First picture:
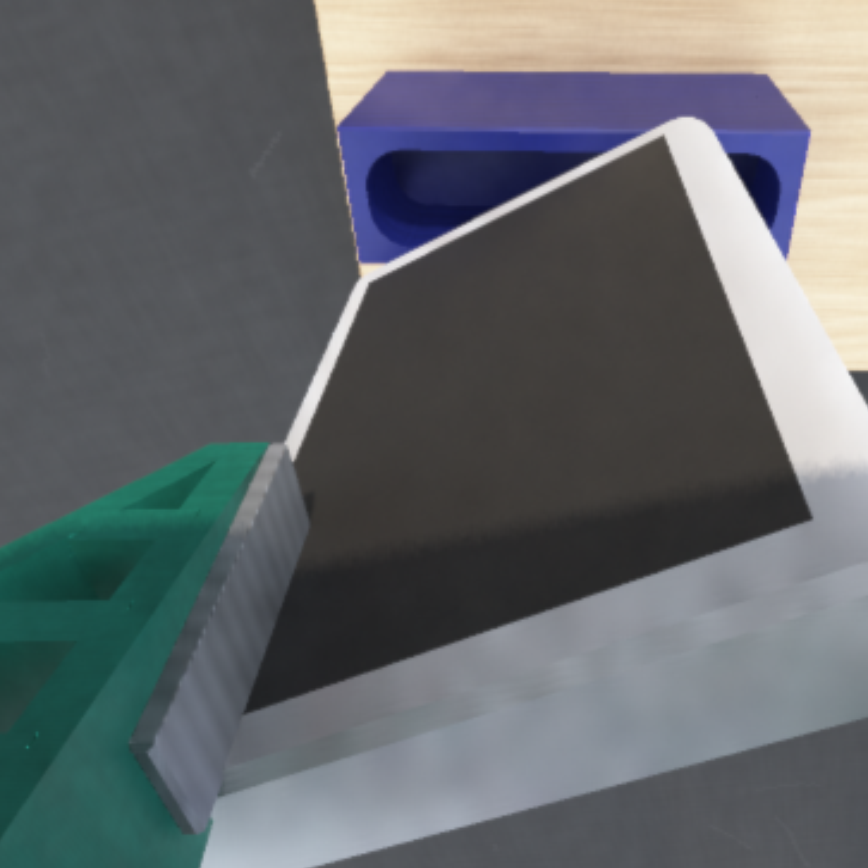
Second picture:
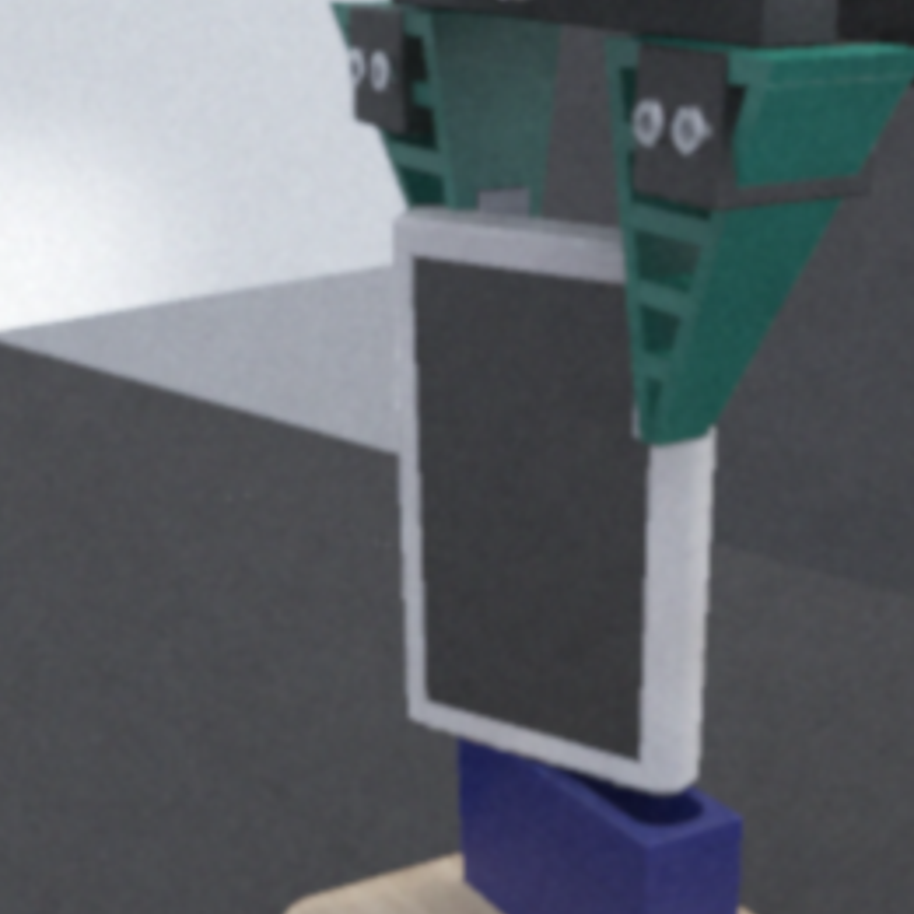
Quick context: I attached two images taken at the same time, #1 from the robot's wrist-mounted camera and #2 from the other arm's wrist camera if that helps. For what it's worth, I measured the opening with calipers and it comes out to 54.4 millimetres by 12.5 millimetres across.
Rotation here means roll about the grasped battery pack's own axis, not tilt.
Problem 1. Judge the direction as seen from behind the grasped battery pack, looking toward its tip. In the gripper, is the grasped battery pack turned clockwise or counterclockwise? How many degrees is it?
Counterclockwise, 24.6°

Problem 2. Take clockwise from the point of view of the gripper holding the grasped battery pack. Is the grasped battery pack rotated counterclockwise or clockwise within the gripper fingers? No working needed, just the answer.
Counterclockwise

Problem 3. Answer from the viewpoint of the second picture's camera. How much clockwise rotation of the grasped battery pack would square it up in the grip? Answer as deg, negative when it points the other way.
+24.6

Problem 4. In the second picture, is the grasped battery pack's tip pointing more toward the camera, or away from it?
Away

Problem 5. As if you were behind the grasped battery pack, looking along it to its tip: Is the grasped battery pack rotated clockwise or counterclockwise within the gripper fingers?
Counterclockwise

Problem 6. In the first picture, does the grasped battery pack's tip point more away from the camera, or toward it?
Away
